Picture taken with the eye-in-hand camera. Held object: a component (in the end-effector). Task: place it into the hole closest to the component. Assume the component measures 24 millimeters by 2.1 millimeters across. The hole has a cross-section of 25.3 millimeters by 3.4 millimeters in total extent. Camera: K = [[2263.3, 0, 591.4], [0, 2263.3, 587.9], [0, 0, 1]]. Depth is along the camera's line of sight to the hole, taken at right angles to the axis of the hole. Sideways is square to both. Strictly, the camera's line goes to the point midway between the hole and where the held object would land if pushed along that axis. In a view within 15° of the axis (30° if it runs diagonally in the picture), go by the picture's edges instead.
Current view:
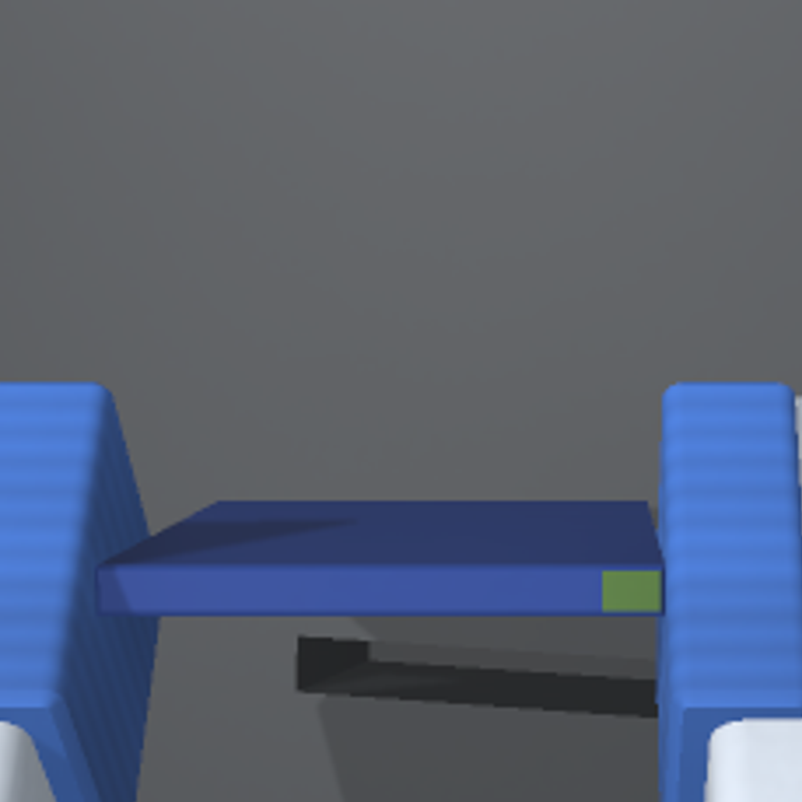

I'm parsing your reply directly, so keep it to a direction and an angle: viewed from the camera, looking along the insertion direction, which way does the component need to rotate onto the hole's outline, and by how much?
clockwise 2°
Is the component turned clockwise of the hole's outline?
No.
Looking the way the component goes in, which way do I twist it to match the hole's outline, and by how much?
Clockwise, 2°
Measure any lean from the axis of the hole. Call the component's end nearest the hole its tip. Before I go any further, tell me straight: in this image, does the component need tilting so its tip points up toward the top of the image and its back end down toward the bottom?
No
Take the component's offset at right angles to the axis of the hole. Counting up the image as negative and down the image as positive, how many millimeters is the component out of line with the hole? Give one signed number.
-9.9 mm
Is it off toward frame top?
Yes
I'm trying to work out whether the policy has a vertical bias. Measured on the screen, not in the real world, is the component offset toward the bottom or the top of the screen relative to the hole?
Top
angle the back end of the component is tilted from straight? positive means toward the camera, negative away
+13°
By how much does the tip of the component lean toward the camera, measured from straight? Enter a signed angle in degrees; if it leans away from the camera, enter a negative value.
-13°
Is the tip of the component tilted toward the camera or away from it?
away
